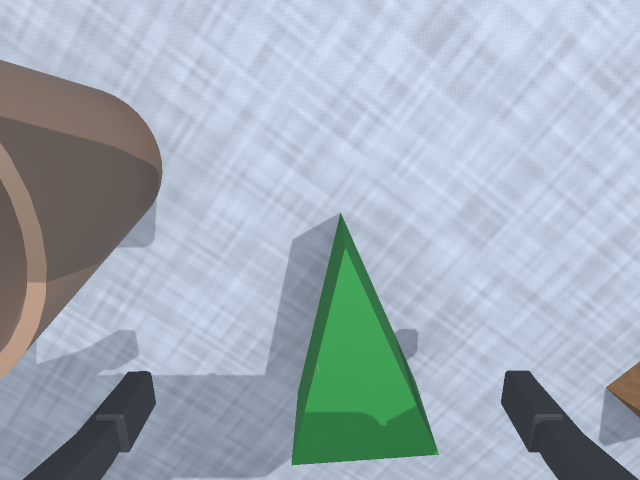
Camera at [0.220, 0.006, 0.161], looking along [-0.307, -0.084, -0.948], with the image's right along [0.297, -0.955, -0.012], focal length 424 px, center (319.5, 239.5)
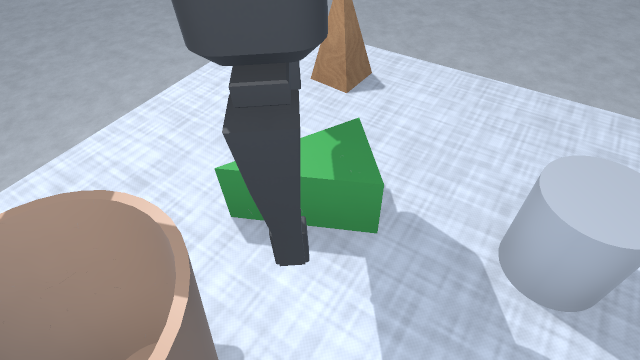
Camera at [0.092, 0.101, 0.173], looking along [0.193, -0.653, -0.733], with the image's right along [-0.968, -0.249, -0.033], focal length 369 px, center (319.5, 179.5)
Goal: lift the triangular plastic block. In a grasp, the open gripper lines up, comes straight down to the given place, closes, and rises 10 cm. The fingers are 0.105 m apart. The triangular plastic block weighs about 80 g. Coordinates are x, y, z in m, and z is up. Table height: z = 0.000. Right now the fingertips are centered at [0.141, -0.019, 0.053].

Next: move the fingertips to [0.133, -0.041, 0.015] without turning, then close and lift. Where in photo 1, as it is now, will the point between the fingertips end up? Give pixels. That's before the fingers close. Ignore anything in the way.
[372, 354]

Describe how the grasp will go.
It's held firmly, and lifts cleanly.

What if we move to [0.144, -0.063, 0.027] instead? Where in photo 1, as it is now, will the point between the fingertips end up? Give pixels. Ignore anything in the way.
[441, 365]

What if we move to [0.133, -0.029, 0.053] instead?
[348, 416]

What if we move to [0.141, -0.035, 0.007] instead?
[362, 323]

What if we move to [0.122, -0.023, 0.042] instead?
[320, 412]

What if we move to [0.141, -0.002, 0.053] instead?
[272, 372]

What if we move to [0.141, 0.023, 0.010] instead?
[223, 287]

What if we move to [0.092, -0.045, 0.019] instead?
[350, 443]
